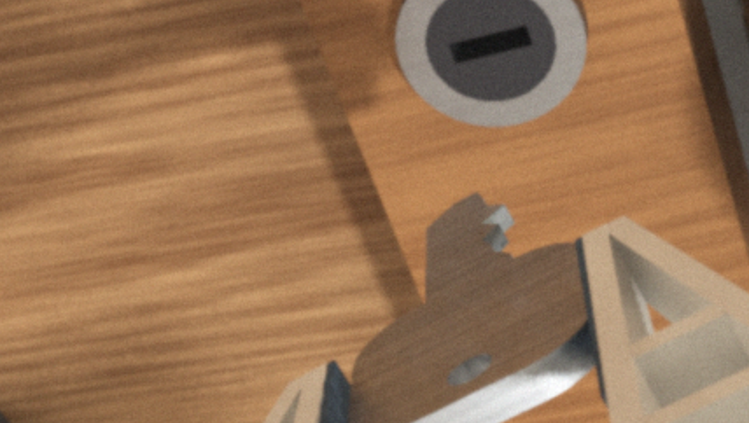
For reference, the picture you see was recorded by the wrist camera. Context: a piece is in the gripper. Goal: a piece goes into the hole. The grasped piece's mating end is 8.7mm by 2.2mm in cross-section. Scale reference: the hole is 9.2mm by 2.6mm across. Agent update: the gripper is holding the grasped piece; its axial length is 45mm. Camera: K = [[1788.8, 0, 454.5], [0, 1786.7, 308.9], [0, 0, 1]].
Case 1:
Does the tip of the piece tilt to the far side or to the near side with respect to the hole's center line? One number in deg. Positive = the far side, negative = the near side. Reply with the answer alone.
14.3
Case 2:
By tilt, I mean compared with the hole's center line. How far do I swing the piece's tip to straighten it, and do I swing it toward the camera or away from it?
14.3°, toward the camera
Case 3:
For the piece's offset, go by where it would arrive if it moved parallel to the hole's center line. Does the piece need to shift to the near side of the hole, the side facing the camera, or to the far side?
near
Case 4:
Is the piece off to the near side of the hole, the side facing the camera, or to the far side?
far
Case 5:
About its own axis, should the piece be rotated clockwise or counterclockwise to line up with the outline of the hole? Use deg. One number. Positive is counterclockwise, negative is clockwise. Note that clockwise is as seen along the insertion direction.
-11.2
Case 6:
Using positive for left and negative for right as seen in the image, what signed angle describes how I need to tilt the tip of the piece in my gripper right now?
-4.0°
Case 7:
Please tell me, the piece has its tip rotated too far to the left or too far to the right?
Too far to the left.
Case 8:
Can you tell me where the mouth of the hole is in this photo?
(490, 44)
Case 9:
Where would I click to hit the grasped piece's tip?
(470, 206)
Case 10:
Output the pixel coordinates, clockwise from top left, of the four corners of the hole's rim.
(448, 44), (526, 25), (532, 44), (455, 63)
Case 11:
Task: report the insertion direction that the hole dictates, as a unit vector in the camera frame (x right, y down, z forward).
[0.10, -0.60, 0.79]
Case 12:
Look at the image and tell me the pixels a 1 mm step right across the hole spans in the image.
8.9
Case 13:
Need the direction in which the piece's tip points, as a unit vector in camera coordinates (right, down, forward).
[-0.01, -0.40, 0.92]
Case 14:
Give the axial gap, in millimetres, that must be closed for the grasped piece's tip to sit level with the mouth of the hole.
30.5 mm
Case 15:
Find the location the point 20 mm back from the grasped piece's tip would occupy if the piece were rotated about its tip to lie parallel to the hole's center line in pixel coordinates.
(450, 329)
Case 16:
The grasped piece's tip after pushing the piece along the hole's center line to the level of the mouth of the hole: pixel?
(494, 56)
